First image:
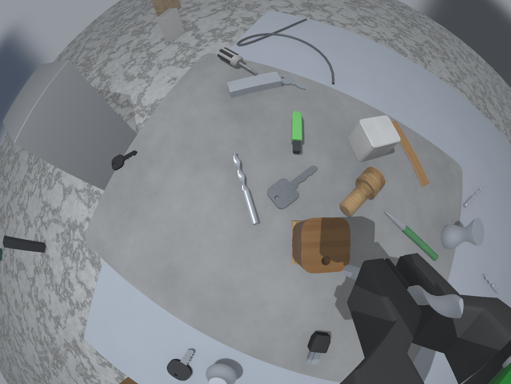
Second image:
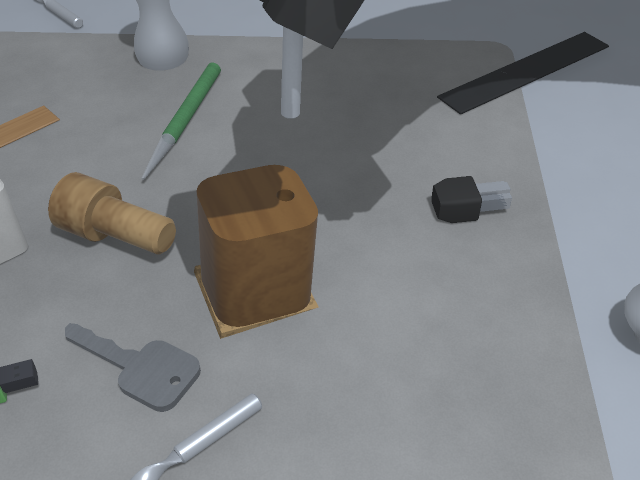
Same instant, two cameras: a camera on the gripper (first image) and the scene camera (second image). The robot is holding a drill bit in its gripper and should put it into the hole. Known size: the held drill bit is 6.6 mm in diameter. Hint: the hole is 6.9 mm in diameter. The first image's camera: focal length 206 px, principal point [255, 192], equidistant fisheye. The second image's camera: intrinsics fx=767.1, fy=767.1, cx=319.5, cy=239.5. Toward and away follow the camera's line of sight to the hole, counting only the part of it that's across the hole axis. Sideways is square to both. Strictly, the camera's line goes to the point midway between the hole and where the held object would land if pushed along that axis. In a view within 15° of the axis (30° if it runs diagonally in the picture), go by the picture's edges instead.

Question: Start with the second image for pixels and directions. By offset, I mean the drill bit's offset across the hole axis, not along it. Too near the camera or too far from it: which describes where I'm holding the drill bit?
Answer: Too far from it.
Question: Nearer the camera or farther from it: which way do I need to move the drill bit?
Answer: Nearer the camera.
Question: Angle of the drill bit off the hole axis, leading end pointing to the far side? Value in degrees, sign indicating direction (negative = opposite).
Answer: -3
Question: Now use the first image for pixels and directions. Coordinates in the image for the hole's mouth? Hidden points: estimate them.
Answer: [326, 260]
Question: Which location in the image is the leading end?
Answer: [347, 270]
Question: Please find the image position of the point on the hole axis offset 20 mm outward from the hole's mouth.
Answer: [335, 264]
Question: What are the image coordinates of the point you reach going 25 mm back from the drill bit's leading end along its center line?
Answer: [370, 278]
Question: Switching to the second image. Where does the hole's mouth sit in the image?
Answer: [285, 195]
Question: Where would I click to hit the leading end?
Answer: [290, 114]
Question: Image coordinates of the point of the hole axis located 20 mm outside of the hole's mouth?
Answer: [287, 153]
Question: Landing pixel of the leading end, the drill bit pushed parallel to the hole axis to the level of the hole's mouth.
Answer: [286, 190]
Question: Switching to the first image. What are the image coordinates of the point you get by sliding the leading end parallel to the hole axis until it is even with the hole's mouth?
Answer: [329, 262]
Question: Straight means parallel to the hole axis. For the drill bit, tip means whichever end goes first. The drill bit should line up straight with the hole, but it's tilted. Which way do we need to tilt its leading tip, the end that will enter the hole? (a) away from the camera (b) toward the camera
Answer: a
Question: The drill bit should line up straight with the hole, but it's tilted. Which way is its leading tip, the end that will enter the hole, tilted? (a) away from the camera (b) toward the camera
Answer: b
